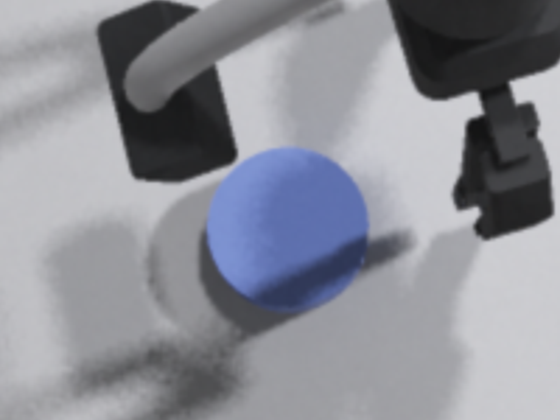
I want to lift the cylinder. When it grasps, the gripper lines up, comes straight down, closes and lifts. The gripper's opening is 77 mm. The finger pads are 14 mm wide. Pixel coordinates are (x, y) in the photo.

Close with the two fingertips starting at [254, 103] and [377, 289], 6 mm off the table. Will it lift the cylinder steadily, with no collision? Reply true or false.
true
